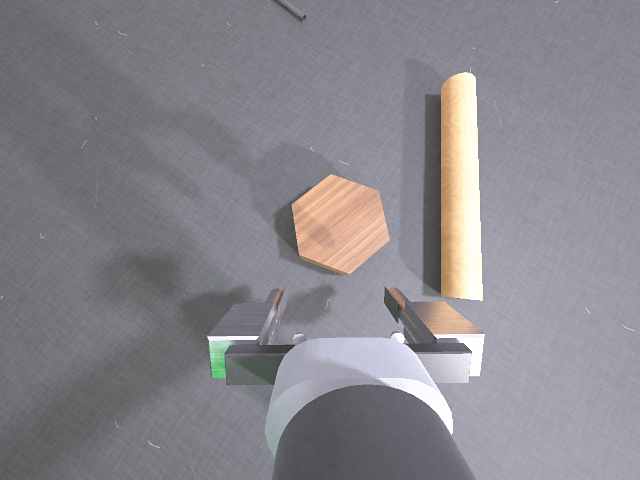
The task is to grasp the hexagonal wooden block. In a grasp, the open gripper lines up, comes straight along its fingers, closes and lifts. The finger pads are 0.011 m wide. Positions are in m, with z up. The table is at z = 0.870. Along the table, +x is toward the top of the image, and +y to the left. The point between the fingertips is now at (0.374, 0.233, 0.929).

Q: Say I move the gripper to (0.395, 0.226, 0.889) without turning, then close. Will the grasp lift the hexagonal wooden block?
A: No

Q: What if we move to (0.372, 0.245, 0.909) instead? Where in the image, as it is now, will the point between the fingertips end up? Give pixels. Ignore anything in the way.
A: (317, 296)

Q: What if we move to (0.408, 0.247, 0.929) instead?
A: (313, 243)

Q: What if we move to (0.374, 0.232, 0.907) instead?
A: (335, 293)
